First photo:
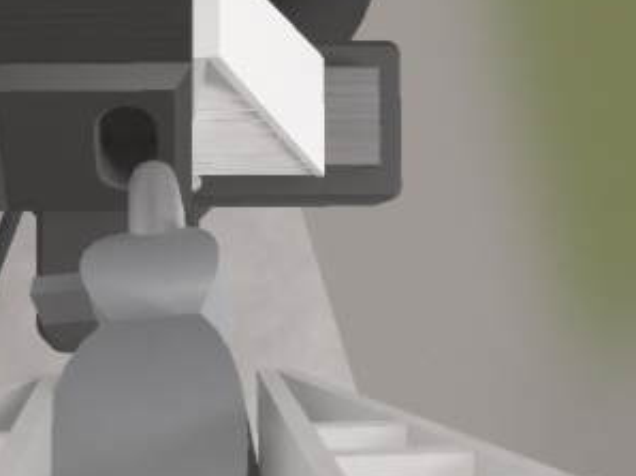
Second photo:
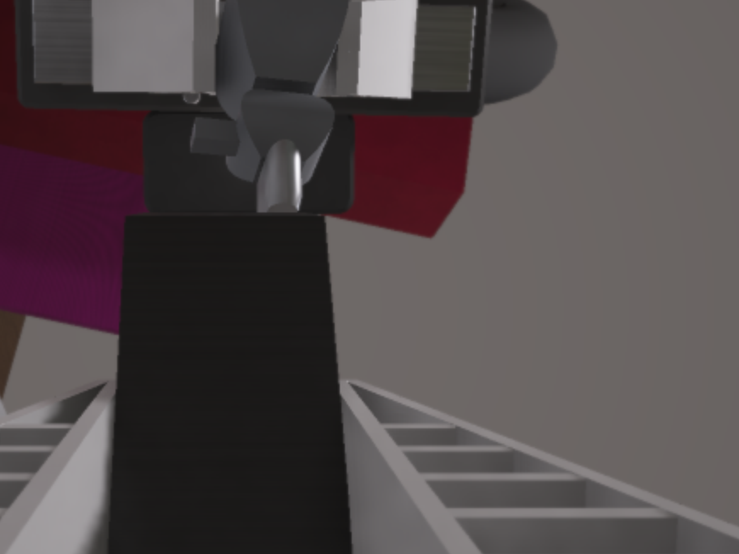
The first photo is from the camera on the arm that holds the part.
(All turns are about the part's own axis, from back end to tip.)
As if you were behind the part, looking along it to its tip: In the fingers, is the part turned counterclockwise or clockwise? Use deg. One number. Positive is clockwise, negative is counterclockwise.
-7.7
